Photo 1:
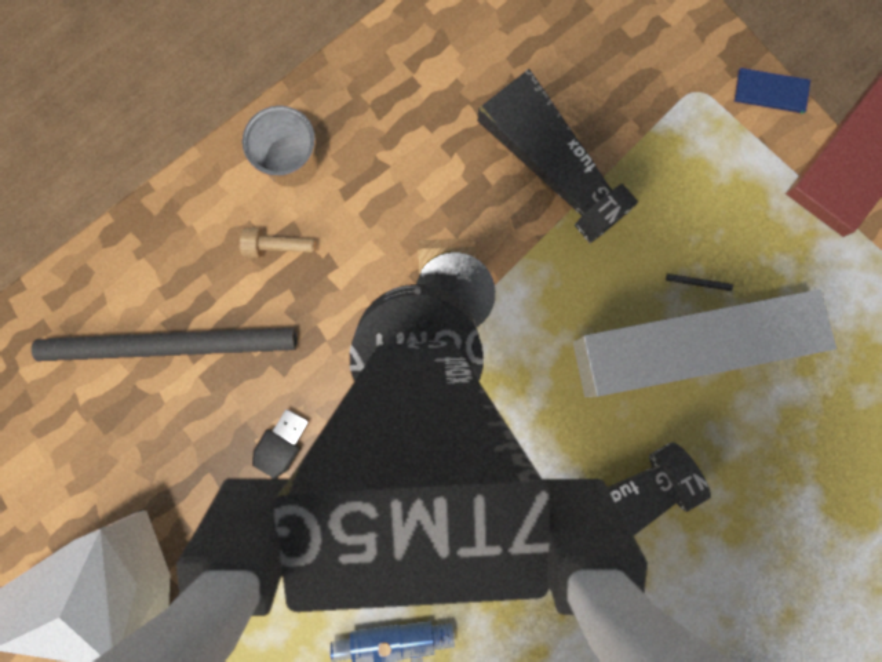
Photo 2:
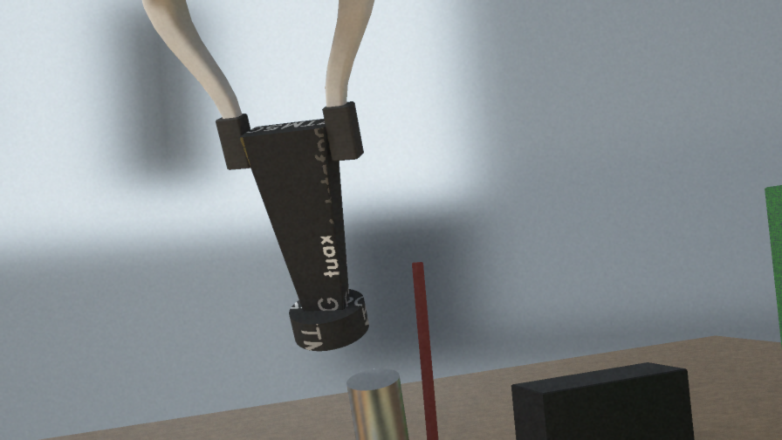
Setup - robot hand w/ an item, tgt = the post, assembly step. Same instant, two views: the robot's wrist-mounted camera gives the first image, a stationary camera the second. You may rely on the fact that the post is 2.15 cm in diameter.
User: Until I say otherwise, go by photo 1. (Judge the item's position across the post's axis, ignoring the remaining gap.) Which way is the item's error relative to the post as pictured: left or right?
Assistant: Left
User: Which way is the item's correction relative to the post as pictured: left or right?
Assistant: Right
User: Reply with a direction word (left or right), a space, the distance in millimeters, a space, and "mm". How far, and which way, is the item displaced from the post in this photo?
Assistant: left 9 mm
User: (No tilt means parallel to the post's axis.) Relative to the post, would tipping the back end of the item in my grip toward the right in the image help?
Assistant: No
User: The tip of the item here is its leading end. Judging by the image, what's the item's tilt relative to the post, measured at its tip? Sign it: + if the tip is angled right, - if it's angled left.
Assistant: -1.6°
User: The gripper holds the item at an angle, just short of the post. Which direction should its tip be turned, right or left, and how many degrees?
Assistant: Right, 1.6 degrees
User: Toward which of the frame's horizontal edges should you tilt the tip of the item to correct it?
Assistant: Toward the bottom edge
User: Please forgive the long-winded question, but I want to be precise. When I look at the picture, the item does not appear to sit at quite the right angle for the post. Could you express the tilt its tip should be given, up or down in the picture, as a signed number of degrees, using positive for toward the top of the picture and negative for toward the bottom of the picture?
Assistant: -9.5°
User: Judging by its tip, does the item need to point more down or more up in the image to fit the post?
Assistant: down
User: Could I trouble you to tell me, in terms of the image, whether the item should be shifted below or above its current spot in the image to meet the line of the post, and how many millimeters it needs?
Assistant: Above, 11 mm
